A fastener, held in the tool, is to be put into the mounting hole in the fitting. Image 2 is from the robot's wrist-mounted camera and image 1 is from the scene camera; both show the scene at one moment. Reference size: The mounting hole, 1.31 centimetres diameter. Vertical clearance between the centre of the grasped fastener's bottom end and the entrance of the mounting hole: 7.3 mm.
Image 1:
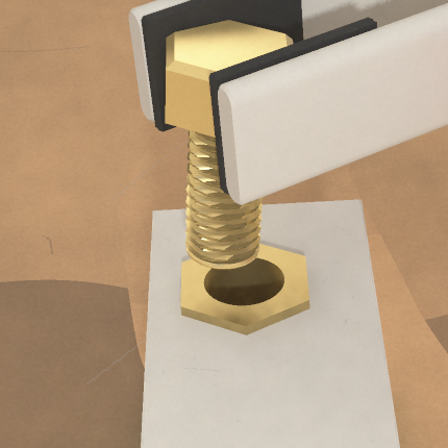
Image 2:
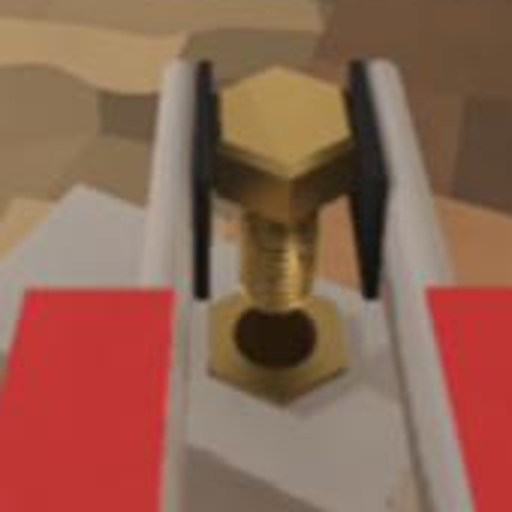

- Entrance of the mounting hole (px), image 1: (244, 280)
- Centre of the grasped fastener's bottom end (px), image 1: (222, 250)
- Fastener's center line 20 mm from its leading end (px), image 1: (227, 138)
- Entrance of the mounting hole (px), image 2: (275, 334)
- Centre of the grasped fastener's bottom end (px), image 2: (276, 282)
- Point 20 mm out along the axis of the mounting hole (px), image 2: (278, 236)
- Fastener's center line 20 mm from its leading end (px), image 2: (280, 191)
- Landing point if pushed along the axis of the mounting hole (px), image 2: (275, 316)
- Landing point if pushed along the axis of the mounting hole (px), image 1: (224, 287)
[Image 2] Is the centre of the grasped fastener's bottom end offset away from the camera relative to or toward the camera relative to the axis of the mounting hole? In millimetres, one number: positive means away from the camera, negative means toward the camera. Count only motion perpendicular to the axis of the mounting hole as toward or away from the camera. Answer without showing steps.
3.5
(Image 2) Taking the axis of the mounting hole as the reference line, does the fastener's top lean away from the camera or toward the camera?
Toward
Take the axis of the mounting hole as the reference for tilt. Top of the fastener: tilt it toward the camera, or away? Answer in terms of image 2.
Away
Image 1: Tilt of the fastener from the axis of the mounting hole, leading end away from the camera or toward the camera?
Toward
